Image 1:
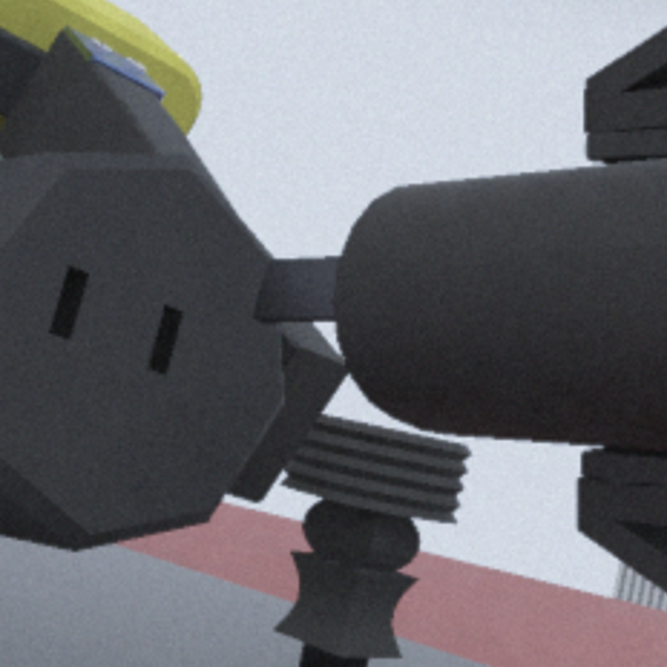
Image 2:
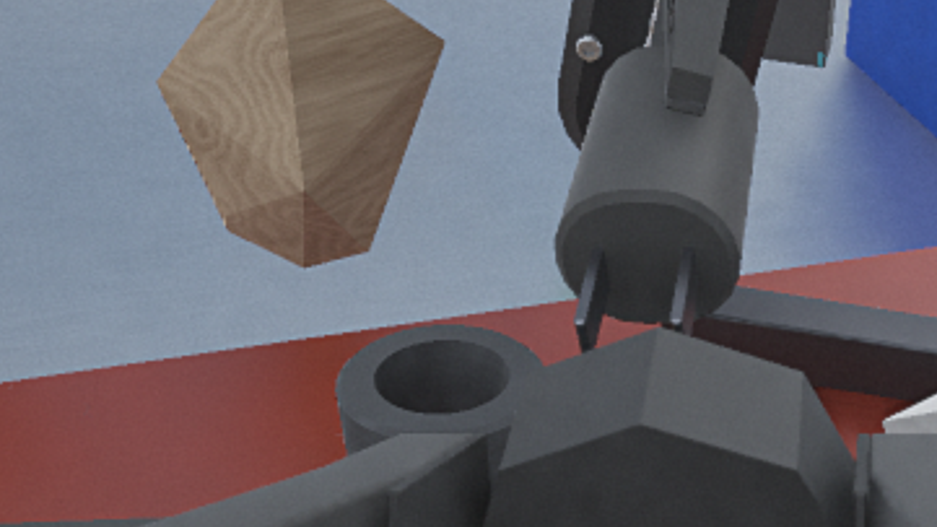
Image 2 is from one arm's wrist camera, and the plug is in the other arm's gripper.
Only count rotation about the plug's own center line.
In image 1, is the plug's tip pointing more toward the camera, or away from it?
away
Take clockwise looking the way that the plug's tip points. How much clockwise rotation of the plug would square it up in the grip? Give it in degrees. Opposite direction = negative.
-19.2
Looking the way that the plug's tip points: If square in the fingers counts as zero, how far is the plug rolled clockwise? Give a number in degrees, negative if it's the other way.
19.2
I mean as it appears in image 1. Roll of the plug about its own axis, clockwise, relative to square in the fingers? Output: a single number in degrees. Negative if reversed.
19.2
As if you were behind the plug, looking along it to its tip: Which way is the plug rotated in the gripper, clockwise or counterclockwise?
clockwise
